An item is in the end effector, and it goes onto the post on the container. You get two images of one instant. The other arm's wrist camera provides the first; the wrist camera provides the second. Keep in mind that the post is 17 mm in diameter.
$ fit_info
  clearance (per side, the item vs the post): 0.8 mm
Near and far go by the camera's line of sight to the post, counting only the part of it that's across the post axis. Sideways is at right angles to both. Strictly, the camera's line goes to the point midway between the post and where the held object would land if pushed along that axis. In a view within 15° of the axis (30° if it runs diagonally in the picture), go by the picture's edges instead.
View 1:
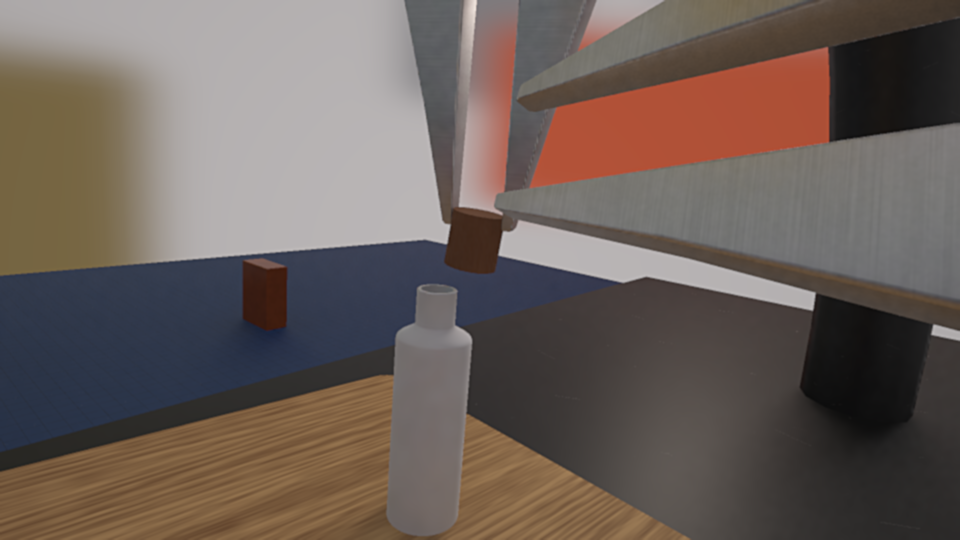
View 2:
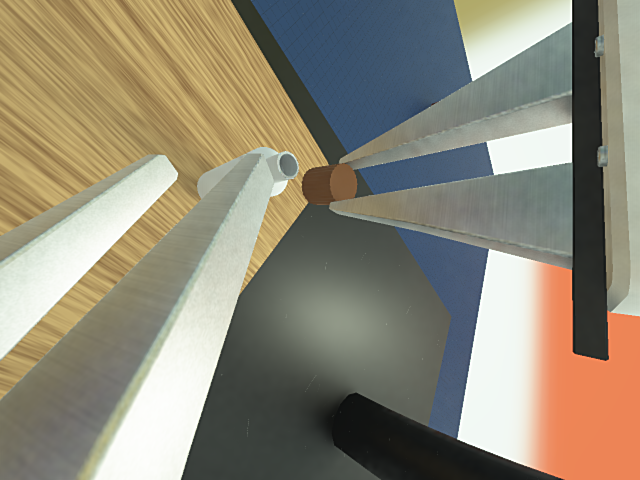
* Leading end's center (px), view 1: (469, 266)
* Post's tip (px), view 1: (437, 289)
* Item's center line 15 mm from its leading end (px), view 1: (475, 233)
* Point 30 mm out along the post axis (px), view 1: (442, 218)
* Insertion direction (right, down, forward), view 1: [-0.08, 0.98, 0.19]
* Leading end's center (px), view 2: (315, 186)
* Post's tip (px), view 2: (288, 165)
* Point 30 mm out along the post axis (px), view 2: (323, 153)
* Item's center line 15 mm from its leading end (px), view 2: (332, 185)
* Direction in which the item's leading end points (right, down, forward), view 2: [-0.68, -0.10, 0.73]
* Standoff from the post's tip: 8.1 mm
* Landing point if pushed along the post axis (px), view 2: (307, 188)
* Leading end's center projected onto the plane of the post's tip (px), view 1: (468, 283)
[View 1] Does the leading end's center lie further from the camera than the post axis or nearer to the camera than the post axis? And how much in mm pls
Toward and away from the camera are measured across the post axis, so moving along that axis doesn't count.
14.4 mm further
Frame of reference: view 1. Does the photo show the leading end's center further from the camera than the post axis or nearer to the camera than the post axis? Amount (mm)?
14.4 mm further
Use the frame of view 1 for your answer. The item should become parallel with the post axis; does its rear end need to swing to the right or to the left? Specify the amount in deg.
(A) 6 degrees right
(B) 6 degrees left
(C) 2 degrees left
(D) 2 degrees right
B
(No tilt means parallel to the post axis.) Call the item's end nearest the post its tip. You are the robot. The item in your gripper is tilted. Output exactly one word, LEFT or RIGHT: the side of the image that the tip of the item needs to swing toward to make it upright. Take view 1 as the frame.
RIGHT
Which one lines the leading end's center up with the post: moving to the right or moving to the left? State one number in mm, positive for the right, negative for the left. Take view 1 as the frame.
-13.3
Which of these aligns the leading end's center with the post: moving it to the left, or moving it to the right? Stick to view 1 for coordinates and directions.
Left
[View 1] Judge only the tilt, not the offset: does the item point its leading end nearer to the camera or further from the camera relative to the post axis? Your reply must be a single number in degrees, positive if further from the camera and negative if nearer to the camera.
+3
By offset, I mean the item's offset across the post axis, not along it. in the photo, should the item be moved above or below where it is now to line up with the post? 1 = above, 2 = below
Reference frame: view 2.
1
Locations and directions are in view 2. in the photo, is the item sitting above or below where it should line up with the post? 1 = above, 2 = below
2
